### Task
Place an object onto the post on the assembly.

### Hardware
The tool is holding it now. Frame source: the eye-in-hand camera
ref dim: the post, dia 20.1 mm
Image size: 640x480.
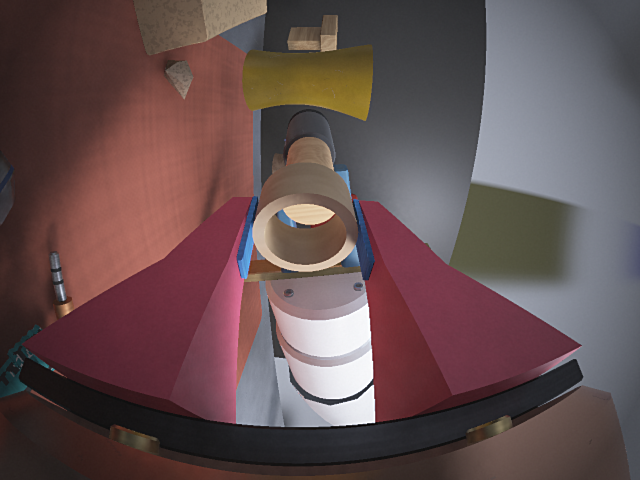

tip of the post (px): (310, 202)
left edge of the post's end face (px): (281, 203)
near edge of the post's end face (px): (310, 177)
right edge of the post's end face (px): (339, 202)
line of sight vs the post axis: 35°
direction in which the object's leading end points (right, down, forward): [-0.04, -0.69, 0.72]
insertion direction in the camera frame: [-0.04, -0.69, 0.72]
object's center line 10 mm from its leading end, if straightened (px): (305, 223)
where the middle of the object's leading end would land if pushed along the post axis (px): (305, 185)

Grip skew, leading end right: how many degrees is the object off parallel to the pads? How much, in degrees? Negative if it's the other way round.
0

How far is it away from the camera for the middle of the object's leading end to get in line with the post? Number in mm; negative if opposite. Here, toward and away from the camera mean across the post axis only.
6.9

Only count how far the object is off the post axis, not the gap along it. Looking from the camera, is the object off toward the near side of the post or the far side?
Near side
